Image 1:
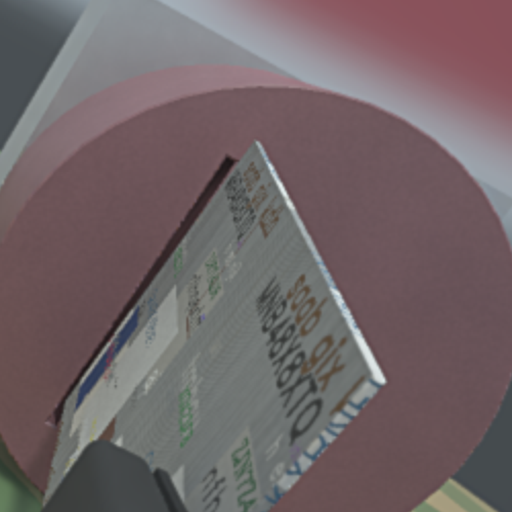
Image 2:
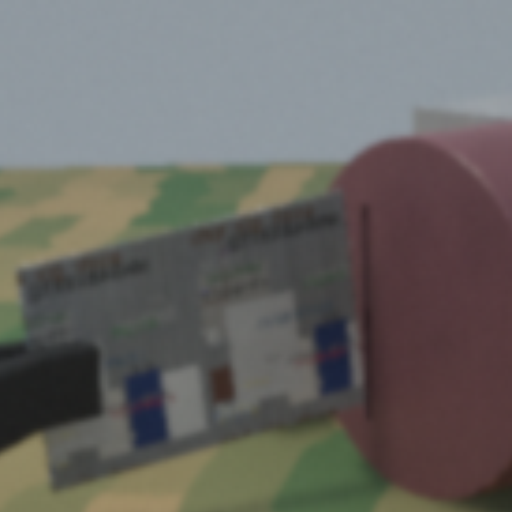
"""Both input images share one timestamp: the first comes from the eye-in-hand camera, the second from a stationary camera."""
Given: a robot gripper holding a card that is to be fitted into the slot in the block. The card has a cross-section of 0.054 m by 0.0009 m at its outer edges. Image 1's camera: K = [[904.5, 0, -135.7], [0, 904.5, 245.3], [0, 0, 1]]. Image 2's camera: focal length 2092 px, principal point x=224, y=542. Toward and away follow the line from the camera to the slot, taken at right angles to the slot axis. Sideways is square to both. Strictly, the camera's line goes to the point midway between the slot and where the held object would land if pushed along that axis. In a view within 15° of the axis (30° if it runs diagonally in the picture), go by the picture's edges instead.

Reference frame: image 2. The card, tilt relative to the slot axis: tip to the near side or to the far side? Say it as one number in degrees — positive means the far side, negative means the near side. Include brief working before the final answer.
If it were straight, the card would be seen about 52° from end-on
It's seen about 62° from end-on
Its tail end leans 62 - 52 = 10° to the far side, so its tip points to the near side
Final answer: -10

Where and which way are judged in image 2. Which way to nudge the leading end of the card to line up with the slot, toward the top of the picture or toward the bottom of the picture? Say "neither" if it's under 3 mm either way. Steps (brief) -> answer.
Tip at x=354, y=298, slot at x=365, y=316
Gap along the axis ≈ 3.5 mm
Pushed straight in, it lands at x=365, y=296
Its miss has a component of 19.7 px toward the top of the picture
Scale that way ≈ 4.08 px/mm
Offset = 19.7 / 4.08 = 4.8 mm
Final answer: Down

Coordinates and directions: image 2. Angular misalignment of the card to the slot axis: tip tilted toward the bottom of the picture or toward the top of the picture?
Up

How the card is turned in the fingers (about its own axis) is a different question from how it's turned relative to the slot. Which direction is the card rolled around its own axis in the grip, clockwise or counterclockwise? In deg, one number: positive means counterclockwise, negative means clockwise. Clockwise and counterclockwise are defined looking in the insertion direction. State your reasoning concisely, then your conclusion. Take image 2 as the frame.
Across its tip, its midline runs from x=343, y=195 to x=364, y=397
Square in the fingers, that would run from x=343, y=195 to x=363, y=397
So it's rolled about 1° counterclockwise
Final answer: +1

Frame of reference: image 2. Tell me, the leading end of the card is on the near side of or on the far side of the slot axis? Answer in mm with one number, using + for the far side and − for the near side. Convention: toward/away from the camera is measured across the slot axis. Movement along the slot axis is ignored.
-1.1
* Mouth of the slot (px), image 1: x=137, y=299
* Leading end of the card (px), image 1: x=155, y=281
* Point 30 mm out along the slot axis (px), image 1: x=171, y=371
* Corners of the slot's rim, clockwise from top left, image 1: x=224, y=160, x=234, y=165, x=57, y=424, x=49, y=419
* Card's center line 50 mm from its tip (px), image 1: x=152, y=422
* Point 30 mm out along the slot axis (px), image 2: x=268, y=335
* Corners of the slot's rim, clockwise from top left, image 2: x=361, y=207, x=366, y=207, x=369, y=421, x=365, y=420
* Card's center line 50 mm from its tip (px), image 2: x=173, y=346
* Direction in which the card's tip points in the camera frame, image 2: [0.88, -0.27, 0.38]
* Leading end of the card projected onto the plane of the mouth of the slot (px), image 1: x=152, y=274

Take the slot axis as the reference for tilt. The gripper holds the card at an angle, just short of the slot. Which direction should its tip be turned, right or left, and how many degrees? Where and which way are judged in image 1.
Left, 10 degrees

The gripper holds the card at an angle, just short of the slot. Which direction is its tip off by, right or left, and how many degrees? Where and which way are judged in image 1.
Right, 10 degrees
